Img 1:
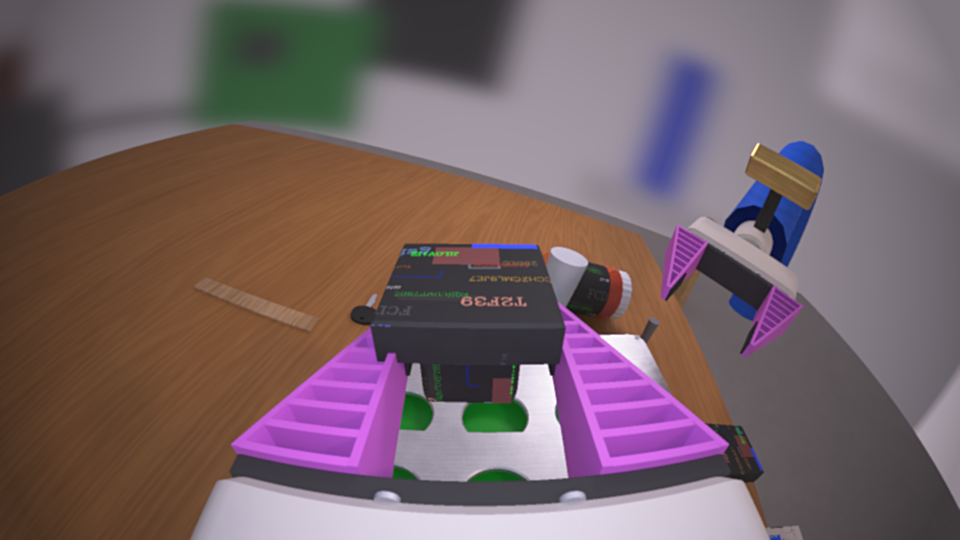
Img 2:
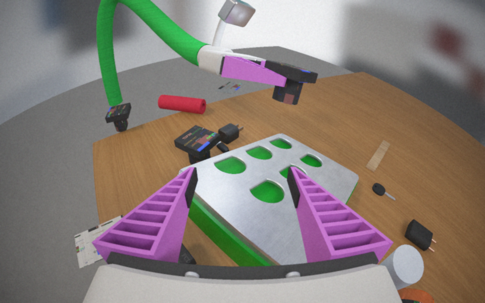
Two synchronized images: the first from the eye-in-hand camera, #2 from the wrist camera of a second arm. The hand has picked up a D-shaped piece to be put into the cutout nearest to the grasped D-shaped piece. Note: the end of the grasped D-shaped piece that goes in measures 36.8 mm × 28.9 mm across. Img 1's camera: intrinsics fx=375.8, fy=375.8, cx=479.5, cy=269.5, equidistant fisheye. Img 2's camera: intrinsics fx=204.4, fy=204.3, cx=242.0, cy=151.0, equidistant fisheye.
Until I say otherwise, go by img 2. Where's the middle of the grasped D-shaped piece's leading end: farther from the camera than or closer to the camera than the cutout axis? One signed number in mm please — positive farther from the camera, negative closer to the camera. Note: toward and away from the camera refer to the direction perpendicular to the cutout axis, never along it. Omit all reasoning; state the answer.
+7.9

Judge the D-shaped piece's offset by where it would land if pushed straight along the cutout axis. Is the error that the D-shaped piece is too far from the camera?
Yes

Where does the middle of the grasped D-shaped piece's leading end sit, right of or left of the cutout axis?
Right

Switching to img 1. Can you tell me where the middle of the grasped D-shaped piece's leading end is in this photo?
(470, 382)

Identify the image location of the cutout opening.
(497, 499)

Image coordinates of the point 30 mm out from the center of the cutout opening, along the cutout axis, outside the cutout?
(500, 471)

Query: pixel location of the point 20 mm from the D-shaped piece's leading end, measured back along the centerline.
(470, 342)

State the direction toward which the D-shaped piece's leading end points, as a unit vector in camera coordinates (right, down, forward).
[-0.01, 0.88, 0.47]

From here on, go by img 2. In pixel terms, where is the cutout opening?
(259, 151)

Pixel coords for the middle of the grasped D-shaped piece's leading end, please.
(284, 99)

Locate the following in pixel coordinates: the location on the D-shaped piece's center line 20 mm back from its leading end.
(288, 85)

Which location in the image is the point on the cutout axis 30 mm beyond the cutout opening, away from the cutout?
(264, 133)

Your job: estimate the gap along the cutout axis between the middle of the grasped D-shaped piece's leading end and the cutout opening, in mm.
81.4

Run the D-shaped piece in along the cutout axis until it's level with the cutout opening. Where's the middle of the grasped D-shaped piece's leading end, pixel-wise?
(269, 151)

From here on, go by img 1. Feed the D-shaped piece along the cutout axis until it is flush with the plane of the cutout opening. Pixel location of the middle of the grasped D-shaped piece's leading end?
(471, 485)

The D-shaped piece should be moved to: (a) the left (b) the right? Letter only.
b

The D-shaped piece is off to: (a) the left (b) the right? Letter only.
a
